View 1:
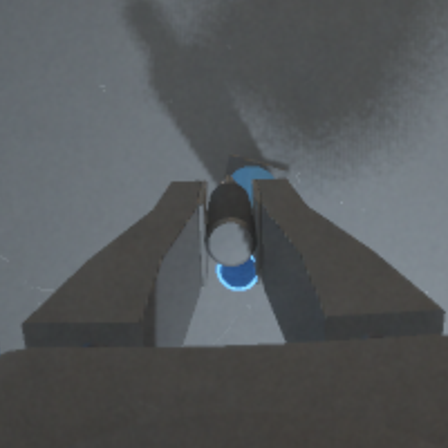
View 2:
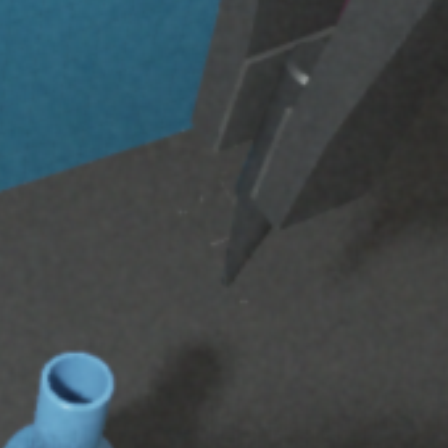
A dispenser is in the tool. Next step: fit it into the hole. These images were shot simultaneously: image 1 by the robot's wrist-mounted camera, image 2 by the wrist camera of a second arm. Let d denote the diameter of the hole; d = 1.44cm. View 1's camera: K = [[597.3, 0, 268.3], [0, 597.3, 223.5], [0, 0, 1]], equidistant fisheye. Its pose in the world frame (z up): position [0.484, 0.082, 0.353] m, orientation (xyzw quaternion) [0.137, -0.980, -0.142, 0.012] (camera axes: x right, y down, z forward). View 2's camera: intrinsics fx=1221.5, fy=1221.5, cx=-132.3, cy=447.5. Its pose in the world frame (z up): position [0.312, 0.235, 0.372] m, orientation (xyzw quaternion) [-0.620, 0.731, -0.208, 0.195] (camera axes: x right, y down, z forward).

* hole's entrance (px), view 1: [238, 270]
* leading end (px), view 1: [229, 178]
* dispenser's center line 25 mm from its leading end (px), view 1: [229, 196]
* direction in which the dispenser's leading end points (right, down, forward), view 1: [-0.07, -0.29, 0.95]
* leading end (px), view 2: [225, 282]
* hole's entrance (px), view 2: [77, 380]
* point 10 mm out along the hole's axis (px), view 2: [82, 354]
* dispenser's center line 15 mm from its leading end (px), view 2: [242, 243]
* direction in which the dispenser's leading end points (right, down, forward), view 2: [0.00, 0.48, 0.88]
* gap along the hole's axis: 13.4 mm
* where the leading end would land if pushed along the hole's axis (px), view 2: [214, 318]
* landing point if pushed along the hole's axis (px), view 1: [231, 170]

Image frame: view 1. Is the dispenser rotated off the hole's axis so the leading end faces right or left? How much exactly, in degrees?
5° left

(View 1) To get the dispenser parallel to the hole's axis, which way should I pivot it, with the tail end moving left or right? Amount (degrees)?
5° left

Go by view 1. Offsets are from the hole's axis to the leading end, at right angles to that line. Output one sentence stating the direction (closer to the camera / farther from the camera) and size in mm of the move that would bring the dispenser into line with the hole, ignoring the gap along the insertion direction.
Move it 37.8 mm farther from the camera.

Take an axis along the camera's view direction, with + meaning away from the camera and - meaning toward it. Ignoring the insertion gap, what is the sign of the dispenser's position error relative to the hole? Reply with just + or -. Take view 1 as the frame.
-
